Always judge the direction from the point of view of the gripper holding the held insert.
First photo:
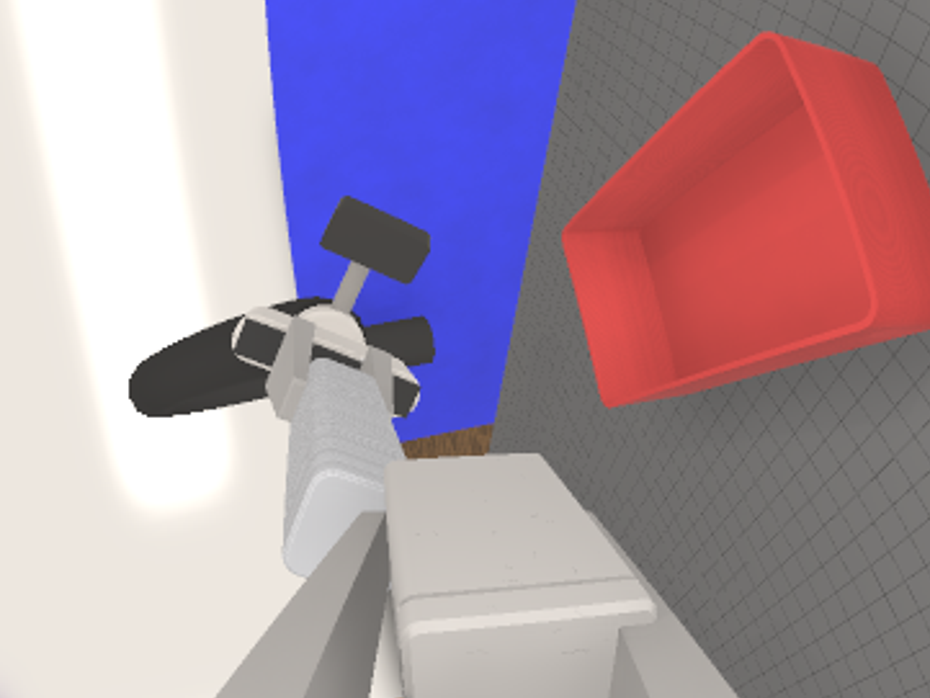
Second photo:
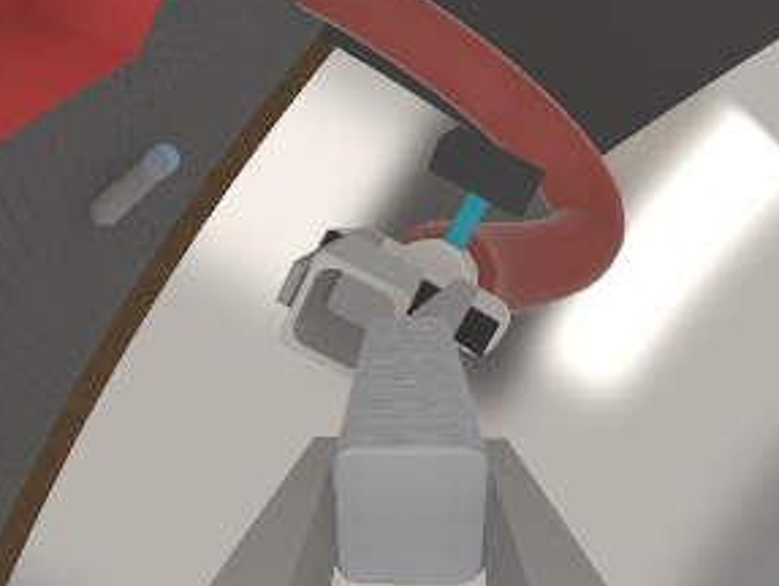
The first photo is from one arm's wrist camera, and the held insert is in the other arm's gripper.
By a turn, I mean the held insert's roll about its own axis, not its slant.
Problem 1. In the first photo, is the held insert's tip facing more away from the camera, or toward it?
Toward
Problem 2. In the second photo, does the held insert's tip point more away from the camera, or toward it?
Away
